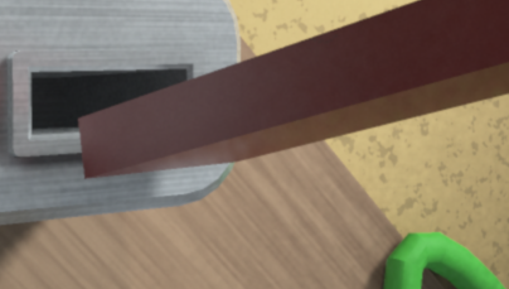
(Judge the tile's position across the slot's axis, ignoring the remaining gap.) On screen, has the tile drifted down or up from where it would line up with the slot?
Down

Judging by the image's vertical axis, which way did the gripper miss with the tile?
Down

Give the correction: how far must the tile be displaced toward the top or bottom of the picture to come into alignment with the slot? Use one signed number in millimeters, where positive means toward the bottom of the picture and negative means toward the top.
-5.1 mm

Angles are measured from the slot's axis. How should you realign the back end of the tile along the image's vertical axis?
Tilt it down

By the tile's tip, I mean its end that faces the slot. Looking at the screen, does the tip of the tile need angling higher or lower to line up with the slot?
Higher

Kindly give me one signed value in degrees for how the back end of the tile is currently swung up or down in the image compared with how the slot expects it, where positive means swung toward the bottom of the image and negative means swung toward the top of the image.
-8.6°

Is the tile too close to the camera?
No.

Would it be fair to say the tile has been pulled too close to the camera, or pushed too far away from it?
pushed
